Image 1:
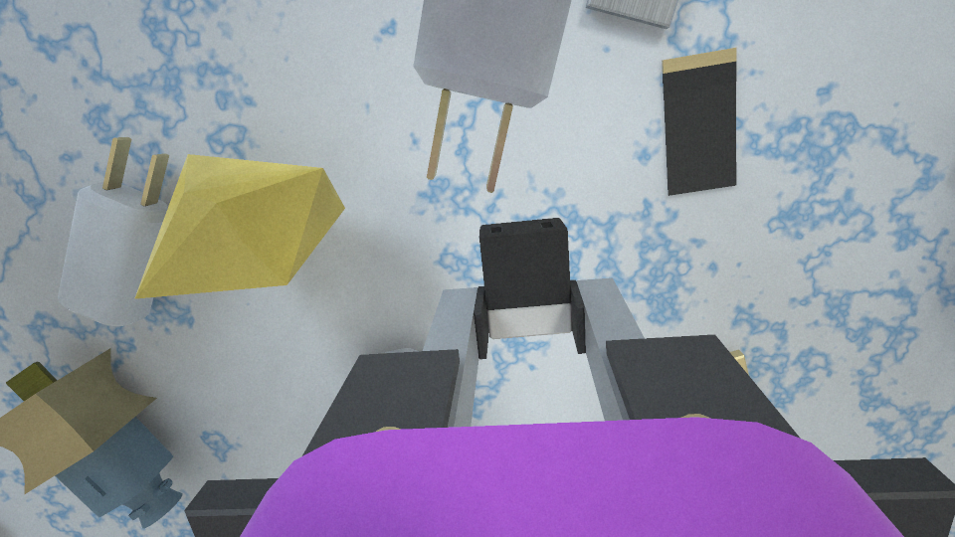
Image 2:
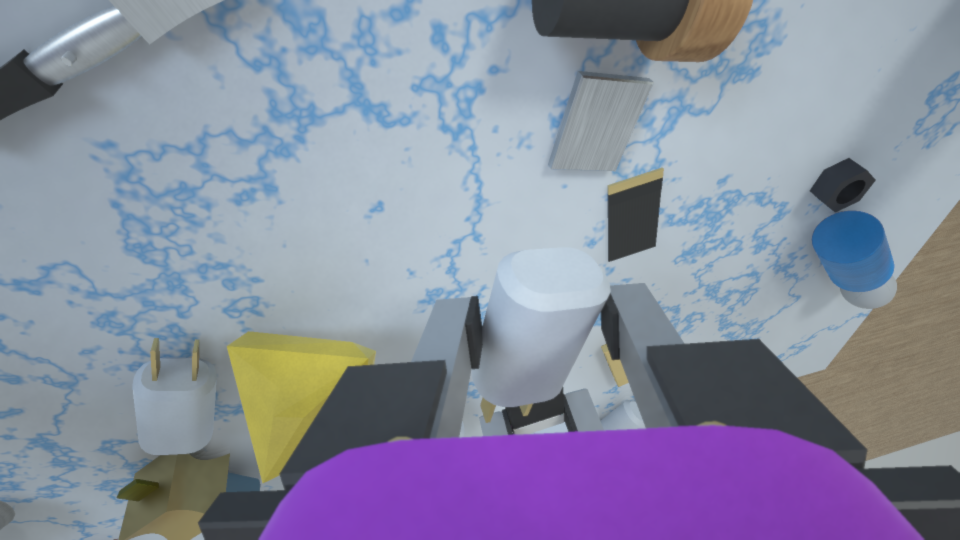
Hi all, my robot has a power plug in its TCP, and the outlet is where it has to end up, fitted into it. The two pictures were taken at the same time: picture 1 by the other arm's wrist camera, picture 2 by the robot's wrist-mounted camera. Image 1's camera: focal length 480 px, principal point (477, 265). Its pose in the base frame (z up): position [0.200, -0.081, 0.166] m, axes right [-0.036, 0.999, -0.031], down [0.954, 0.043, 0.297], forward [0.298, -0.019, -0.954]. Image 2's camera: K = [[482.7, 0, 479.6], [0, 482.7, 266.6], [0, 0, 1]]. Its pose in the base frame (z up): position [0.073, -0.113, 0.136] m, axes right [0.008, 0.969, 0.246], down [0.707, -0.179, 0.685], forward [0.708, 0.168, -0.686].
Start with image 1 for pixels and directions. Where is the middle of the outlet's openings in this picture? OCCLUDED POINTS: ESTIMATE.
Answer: (521, 226)
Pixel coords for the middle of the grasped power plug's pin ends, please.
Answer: (460, 184)
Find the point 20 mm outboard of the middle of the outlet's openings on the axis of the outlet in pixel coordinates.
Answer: (515, 143)
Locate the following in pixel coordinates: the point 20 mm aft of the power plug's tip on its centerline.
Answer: (480, 85)
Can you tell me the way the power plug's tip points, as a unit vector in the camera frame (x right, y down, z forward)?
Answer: [-0.21, 0.93, 0.31]
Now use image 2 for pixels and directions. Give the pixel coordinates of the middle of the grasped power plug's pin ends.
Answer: (503, 410)
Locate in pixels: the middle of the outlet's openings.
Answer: (530, 382)
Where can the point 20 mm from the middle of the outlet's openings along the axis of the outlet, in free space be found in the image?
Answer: (525, 351)
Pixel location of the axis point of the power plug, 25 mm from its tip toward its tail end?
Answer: (520, 365)
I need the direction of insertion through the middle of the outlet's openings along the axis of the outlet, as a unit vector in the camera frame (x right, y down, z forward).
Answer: [0.14, 0.68, 0.72]
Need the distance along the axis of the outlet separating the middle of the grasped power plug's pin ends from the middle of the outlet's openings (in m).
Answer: 0.0136
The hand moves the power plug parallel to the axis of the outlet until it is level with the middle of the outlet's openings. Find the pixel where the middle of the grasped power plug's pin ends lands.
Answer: (508, 429)
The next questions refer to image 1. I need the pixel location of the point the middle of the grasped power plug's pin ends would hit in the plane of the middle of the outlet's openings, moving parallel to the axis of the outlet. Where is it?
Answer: (467, 245)
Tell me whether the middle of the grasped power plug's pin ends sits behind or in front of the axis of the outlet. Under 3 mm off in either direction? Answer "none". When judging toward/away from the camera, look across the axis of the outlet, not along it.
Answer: In front
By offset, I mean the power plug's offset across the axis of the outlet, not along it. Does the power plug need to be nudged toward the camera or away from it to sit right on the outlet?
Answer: Away from it
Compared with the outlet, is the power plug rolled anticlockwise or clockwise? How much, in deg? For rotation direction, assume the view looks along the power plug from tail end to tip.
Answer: 1 deg anticlockwise
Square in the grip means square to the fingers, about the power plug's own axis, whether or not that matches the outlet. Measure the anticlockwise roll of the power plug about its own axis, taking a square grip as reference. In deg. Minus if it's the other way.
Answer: 18
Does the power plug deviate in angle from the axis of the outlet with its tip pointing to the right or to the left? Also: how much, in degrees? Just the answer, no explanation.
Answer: 18 deg left
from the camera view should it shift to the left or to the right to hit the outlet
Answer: to the right
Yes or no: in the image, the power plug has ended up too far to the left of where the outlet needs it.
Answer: Yes
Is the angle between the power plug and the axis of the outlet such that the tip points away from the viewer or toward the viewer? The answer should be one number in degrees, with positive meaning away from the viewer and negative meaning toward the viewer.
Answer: 1
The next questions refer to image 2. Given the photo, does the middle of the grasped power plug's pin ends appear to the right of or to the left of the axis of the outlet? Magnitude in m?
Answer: 0.0106 m left
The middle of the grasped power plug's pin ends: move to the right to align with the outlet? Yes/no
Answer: Yes
